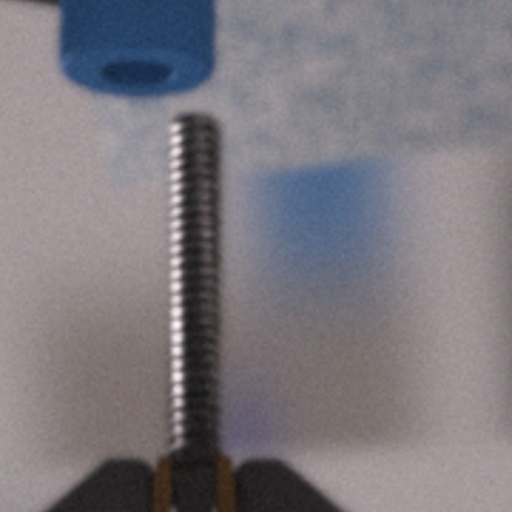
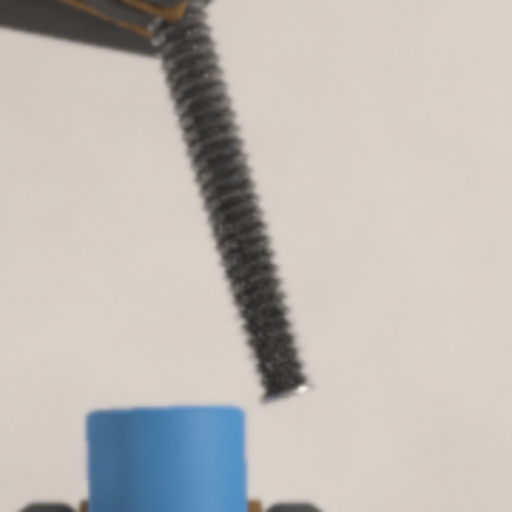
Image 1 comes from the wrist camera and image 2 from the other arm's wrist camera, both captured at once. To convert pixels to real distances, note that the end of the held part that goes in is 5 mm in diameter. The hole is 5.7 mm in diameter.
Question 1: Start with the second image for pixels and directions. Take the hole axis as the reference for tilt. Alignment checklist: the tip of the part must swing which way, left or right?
left
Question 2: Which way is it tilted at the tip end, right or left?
right
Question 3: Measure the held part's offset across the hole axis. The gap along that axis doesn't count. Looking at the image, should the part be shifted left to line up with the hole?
Yes
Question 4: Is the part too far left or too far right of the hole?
right
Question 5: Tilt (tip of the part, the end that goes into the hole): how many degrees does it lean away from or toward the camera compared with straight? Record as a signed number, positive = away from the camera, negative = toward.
2°
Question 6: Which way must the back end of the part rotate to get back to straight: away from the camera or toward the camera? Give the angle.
Away from the camera, 2°
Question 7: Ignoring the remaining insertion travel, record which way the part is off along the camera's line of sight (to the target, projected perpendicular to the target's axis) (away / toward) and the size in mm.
Away, 5.9 mm
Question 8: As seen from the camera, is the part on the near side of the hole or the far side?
far
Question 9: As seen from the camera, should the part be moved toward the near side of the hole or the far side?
near
